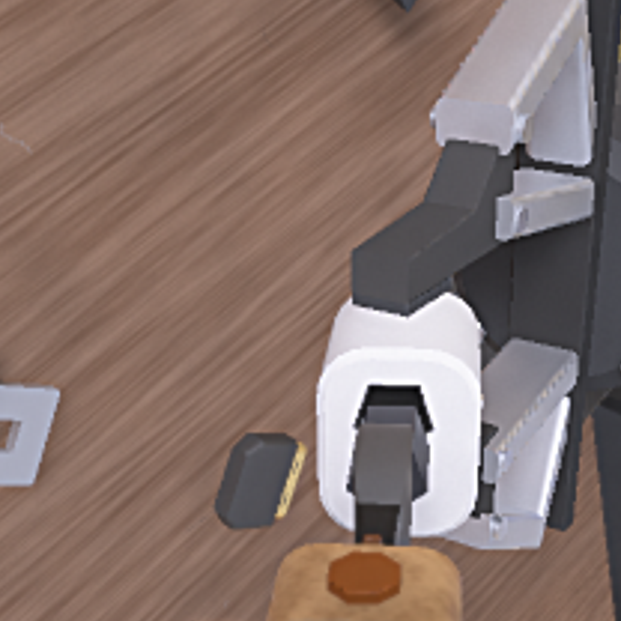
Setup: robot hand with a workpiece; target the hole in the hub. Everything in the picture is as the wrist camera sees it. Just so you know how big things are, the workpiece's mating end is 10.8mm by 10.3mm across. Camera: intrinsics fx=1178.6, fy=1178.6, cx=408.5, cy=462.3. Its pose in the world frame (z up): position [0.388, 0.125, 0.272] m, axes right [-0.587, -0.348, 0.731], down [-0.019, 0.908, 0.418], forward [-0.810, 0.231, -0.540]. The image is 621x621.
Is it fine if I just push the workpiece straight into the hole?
Yes. It's lined up and straight, so slide it straight in.
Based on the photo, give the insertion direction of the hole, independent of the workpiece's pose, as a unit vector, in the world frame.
[-0.72, -0.25, -0.64]
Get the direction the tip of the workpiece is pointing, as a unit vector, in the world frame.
[-0.72, -0.25, -0.64]
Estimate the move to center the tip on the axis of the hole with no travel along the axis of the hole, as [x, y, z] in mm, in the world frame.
[0.0, 0.0, 0.0]
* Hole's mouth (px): x=393, y=416
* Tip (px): x=392, y=433
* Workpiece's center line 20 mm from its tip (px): x=383, y=506
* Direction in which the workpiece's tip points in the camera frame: [0.04, -0.48, 0.88]
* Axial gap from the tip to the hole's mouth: 5.4 mm
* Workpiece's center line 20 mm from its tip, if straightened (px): x=383, y=506
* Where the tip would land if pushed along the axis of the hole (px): x=394, y=416
